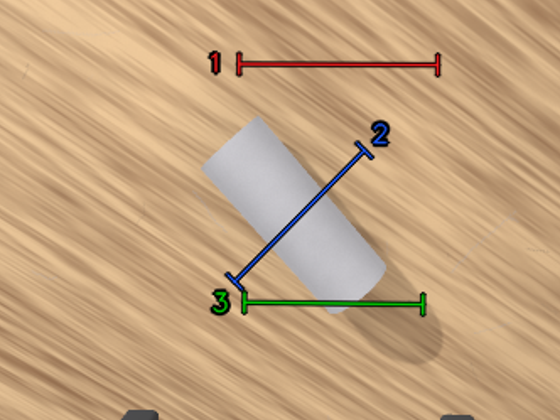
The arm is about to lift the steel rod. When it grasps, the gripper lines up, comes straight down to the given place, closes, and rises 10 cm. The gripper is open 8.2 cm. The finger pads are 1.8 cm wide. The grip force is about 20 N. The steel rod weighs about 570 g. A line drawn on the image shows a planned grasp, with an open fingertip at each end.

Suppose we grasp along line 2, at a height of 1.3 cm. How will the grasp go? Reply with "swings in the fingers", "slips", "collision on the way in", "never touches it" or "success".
success
